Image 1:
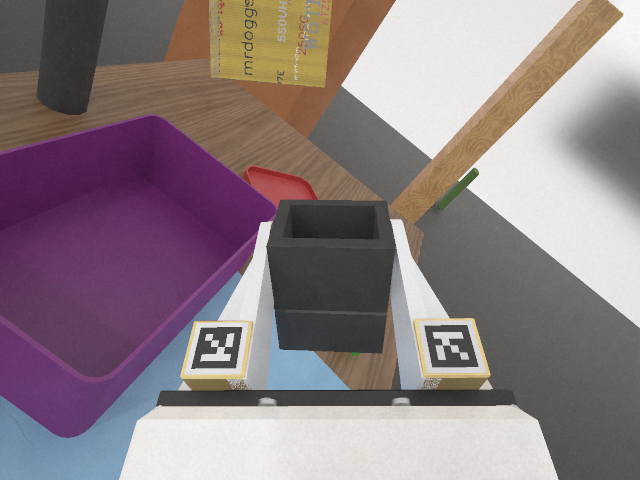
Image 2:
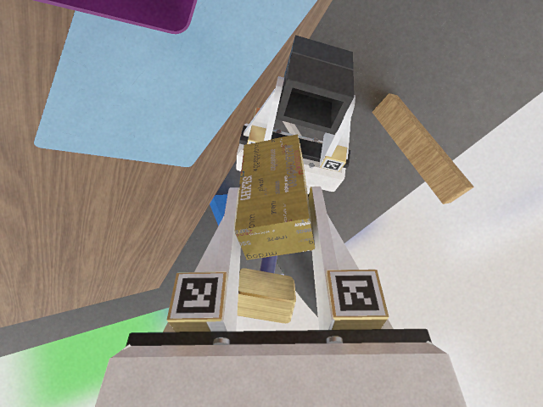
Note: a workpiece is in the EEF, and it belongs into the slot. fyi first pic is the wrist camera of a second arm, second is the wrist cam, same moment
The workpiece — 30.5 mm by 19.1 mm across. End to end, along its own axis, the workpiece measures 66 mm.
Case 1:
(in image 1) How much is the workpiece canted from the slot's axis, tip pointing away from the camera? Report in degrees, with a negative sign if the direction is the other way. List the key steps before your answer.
Tip at (266, 82)
10 mm back along its center line: (267, 45)
If it were straight, that would be at (263, 45)
The difference has a component of 1.3 px farther from the camera
At about 0.57 px/mm, that's 1.3 / 0.57 = 2.3 mm
Its back end leans asin(2.3 / 10) = 13° that way, so its tip points closer to the camera
=> -13

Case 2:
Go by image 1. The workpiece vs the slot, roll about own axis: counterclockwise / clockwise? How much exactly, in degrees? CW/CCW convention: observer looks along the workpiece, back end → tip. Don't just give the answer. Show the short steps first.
Across its tip, its midline runs from (215, 77) to (313, 86)
Matched to the slot, that would run from (217, 78) to (316, 86)
So it's rolled about 26° counterclockwise
=> Counterclockwise, 26 degrees

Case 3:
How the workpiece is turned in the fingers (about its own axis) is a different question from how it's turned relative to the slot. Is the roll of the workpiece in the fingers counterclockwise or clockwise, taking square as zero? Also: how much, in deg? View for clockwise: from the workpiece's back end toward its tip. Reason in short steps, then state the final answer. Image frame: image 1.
Across its tip, its midline runs from (215, 77) to (313, 86)
Square in the fingers, that would run from (214, 77) to (315, 86)
So it's rolled about 12° counterclockwise
=> Counterclockwise, 12 degrees

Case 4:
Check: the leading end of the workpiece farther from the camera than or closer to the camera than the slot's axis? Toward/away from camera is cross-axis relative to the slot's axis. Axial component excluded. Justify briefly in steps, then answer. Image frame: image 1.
Image 1: tip at (266, 82), slot at (331, 220)
Image 2: tip at (274, 153), slot at (312, 109)
Let g be the gap along the axis, d the offset away from image 1's camera, and s the offset to the right in image 1
s ≈ -19.6 mm
In image 1 it looks 42.3 mm out along the axis: 0.84 g + 0.54 d + 0.04 s = 42.3
In image 2 it looks 25.9 mm out along the axis: 0.6 g - 0.8 d + 0.1 s = 25.9
Solving: g = 49.7 mm, d = 2.5 mm
=> Farther

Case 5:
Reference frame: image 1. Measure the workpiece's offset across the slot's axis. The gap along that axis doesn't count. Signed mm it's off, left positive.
19.6 mm

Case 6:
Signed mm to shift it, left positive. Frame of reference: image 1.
-19.6 mm

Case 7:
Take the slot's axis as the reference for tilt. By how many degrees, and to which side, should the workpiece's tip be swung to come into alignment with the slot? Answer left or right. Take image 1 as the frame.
7 degrees, right

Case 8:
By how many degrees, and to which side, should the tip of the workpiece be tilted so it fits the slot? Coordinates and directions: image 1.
7° to the right

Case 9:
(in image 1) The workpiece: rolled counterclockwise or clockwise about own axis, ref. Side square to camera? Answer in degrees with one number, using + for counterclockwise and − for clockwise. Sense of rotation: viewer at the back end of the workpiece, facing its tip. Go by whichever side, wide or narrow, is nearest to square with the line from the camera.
15
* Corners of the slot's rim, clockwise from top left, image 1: (290, 204), (375, 206), (379, 239), (282, 237)
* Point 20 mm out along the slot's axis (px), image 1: (331, 172)
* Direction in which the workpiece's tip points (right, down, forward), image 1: [-0.08, 0.92, 0.37]
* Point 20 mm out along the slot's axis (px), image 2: (310, 128)
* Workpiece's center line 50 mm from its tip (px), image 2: (275, 213)
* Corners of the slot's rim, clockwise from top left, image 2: (292, 87), (343, 101), (330, 128), (283, 115)
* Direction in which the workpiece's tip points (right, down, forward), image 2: [0.00, -0.66, 0.75]
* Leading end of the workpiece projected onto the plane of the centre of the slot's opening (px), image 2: (284, 101)
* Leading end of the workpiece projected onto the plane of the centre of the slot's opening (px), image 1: (280, 220)

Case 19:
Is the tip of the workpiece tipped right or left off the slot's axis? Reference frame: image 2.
Left
